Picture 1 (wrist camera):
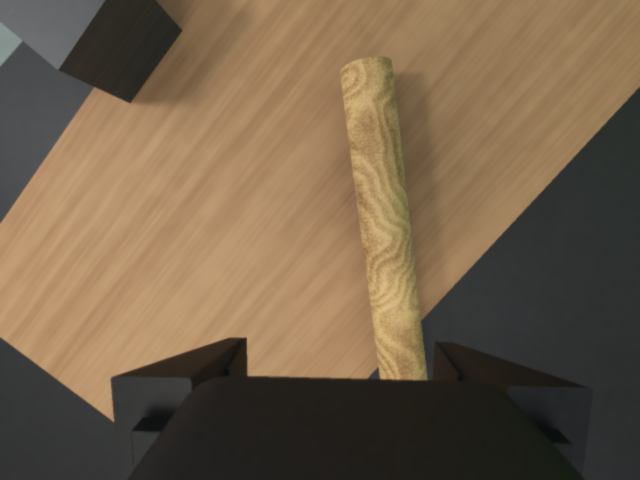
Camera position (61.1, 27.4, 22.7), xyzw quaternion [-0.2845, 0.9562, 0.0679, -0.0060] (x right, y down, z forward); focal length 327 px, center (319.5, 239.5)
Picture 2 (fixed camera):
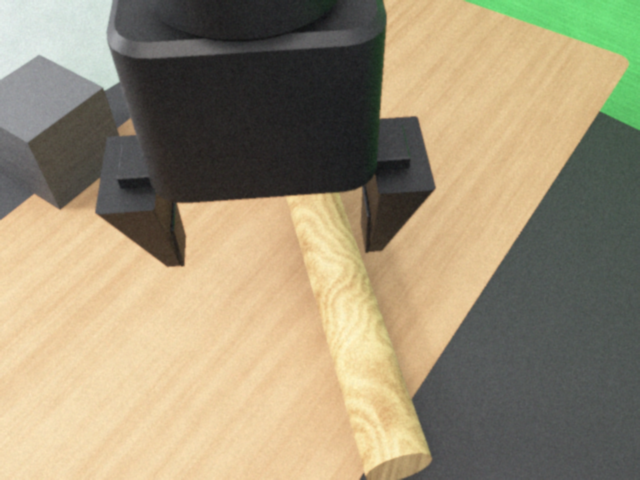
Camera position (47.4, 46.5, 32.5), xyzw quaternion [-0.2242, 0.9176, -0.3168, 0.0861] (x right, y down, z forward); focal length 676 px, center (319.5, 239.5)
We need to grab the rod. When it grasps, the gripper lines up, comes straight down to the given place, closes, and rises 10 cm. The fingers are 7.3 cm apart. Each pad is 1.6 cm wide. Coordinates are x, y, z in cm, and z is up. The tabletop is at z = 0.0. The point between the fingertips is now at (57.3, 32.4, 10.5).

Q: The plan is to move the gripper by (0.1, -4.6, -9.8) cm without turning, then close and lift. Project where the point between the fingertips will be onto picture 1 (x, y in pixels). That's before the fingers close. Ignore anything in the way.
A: (372, 231)

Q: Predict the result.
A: It's held firmly, and lifts cleanly.

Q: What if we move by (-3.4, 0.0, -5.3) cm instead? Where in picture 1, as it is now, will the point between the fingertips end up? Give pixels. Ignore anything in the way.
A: (387, 343)

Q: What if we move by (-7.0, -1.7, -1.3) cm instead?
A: (493, 398)
